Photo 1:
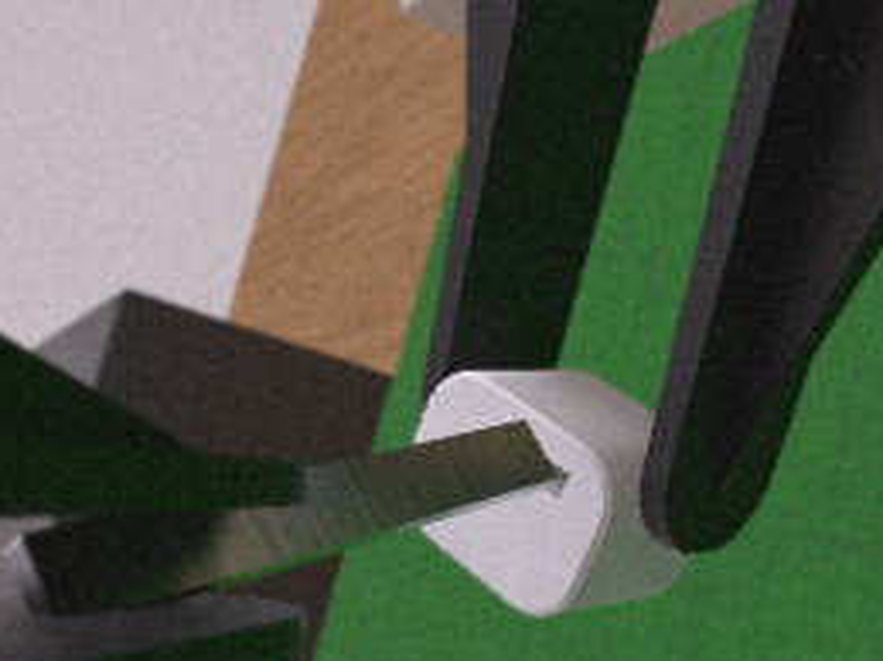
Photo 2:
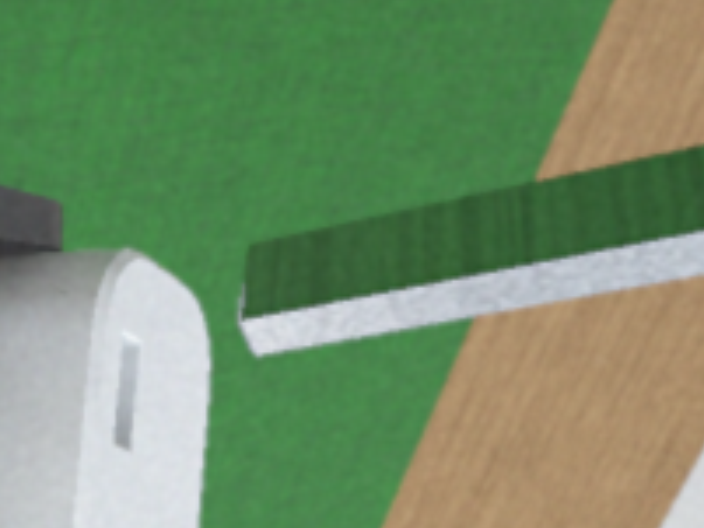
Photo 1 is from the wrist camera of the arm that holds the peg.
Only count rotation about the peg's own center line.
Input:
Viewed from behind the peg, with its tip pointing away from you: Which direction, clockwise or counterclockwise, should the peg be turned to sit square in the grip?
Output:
Clockwise
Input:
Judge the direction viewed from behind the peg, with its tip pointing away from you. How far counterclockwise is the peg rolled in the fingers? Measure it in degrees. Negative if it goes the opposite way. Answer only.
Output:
30
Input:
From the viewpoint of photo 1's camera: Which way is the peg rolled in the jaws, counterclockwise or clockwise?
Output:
Counterclockwise
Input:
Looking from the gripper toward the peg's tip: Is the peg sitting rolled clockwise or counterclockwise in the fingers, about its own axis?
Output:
Counterclockwise
